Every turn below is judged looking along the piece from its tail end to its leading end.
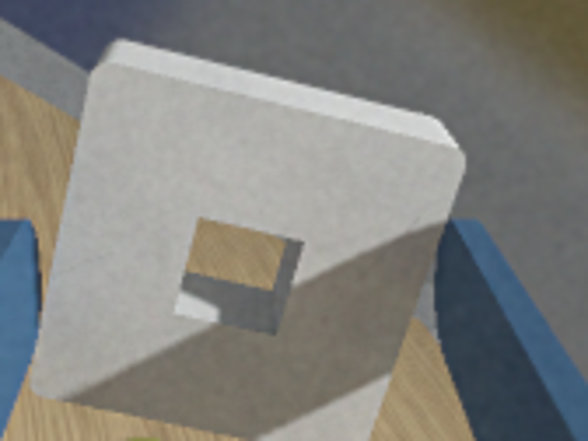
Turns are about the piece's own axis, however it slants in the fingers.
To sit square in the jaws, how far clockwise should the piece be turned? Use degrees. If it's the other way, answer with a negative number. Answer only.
-14
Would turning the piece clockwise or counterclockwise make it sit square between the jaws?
counterclockwise
